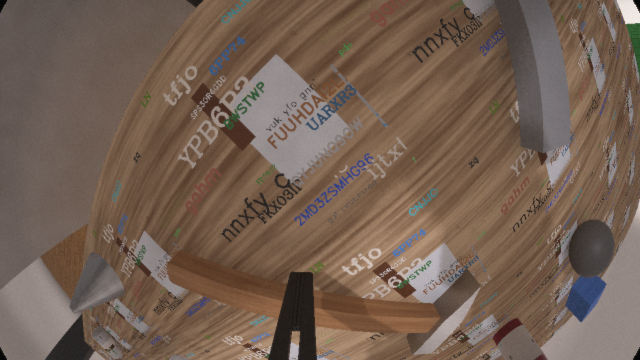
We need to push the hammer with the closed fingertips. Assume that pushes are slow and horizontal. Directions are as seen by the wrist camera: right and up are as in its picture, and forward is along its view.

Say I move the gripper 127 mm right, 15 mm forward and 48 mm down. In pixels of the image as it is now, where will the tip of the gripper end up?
(456, 305)

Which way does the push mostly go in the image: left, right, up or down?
right

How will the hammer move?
It slides, and turns clockwise by about 25° (seen from above).

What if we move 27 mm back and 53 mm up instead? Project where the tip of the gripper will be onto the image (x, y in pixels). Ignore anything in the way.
(295, 190)
